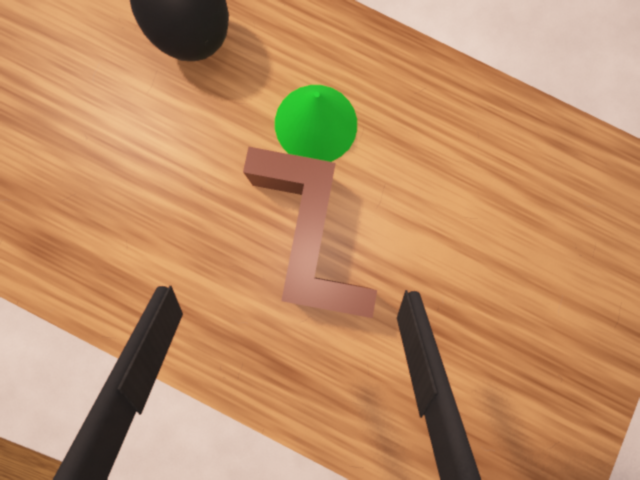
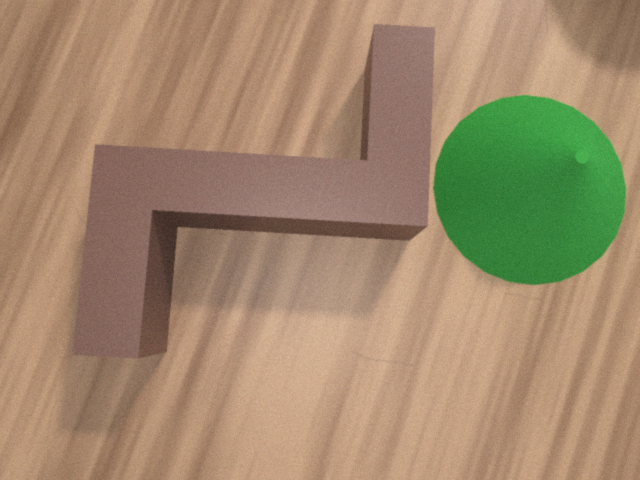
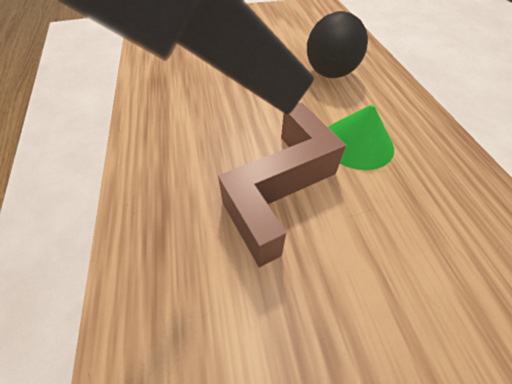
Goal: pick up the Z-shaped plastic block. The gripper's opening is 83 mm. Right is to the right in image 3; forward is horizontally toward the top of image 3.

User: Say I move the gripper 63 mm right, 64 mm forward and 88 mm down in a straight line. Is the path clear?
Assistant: Yes
